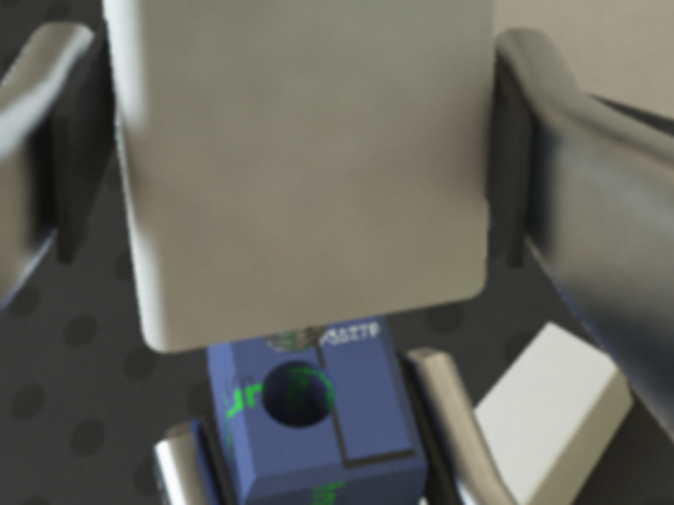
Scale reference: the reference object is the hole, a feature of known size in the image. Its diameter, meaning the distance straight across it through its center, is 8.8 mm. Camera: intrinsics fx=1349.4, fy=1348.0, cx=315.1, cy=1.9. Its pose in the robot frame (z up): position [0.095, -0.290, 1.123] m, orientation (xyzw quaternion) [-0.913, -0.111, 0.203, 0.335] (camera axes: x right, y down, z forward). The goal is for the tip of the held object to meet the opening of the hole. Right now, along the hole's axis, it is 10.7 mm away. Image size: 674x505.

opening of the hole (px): (298, 393)
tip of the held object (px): (293, 323)
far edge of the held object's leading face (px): (293, 294)
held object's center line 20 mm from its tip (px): (289, 210)
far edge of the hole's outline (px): (299, 360)
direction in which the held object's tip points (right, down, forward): [0.01, 0.73, 0.68]
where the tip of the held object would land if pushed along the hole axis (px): (292, 374)
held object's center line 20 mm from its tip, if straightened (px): (294, 213)

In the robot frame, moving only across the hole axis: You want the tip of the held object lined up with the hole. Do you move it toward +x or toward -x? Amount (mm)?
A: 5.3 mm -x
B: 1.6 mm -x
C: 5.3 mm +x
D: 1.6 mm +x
D

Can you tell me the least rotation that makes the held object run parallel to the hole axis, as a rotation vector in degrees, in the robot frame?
[0, 2, 0]

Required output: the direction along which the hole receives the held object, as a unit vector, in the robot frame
[-0.28, -0.15, -0.95]

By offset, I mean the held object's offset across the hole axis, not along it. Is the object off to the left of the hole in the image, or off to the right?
It's off to the left.

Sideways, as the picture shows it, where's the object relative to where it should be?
Too far left

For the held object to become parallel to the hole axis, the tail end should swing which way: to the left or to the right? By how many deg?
1° right

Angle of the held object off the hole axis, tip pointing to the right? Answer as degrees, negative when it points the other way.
1

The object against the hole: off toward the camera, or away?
away

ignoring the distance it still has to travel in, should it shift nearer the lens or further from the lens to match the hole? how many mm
nearer the lens, 2.4 mm
